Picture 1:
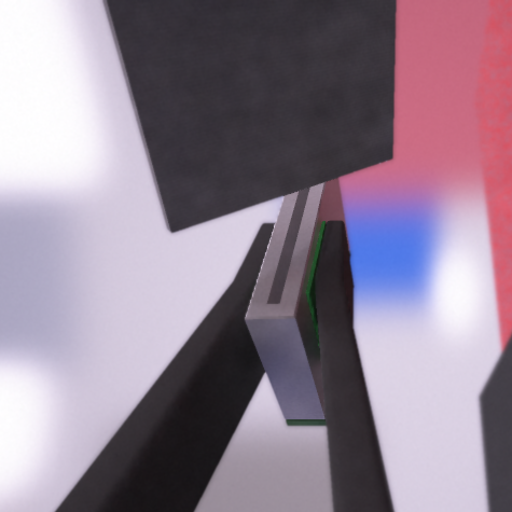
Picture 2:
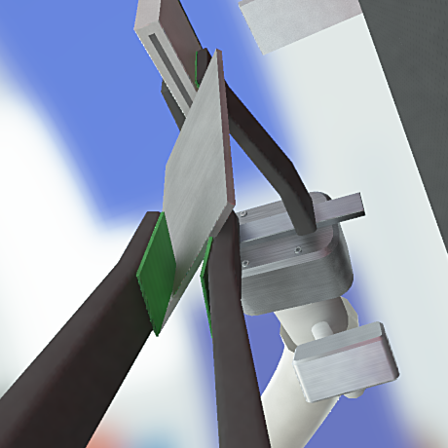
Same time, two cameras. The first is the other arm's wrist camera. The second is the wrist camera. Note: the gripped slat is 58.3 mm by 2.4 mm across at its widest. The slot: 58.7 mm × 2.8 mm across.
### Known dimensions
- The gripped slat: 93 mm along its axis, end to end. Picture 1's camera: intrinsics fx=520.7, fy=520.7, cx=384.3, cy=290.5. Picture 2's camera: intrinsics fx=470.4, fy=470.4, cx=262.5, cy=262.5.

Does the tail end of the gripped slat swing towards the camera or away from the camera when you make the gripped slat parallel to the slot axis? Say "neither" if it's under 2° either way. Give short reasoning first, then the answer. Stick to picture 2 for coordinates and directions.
Tip at [191, 113]
50 mm back along its center line: [190, 185]
If it were straight, that would be at [188, 201]
The difference has a component of 15.2 px towards the camera
At about 1.95 px/mm, that's 15.2 / 1.95 = 7.8 mm
Its tail end leans asin(7.8 / 50) = 9° that way, so its tip points away from the camera
=> away
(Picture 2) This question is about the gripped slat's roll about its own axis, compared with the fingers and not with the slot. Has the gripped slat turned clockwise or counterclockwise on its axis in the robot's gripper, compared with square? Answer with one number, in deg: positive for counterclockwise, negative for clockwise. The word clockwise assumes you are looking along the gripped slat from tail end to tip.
-31
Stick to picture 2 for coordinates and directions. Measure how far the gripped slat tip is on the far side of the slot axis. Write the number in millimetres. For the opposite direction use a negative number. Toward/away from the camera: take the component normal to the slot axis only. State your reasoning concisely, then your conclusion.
Picture 2: tip at [191, 113], slot at [186, 96]
Picture 1: tip at [293, 190], slot at [297, 216]
Let g be the gap along the axis, d the offset away from picture 2's camera, and s the offset to the right in picture 2
s ≈ 2.4 mm
In picture 2 it looks 6.5 mm out along the axis: 0.59 g + 0.81 d - 0.01 s = 6.5
In picture 1 it looks 6.0 mm out along the axis: 0.82 g - 0.4 d - 0.41 s = 6.0
Solving: g = 9.2 mm, d = 1.4 mm
=> 1.4
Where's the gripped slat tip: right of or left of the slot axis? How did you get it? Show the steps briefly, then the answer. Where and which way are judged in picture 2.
Tip at [191, 113], slot at [186, 96]
Gap along the axis ≈ 9.2 mm
Pushed straight in, it lands at [191, 99]
Its miss has a component of 5.6 px right
Scale that way ≈ 2.36 px/mm
Offset = 5.6 / 2.36 = 2.4 mm
=> right
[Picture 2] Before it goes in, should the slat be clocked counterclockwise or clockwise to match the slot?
counterclockwise
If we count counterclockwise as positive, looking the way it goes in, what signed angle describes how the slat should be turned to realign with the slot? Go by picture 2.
47°
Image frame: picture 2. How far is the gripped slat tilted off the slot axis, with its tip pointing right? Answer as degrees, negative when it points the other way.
0
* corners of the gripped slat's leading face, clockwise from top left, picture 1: [167, 229], [386, 156], [392, 159], [172, 234]
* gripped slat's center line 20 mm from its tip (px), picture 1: [284, 101]
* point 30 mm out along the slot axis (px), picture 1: [268, 98]
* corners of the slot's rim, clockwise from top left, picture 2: [148, 35], [154, 33], [216, 144], [211, 146]
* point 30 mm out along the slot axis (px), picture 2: [184, 143]
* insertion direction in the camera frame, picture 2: [-0.07, -0.82, 0.57]
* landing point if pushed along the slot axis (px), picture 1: [301, 222]
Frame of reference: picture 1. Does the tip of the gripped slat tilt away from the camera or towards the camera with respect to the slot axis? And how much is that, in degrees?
6° towards
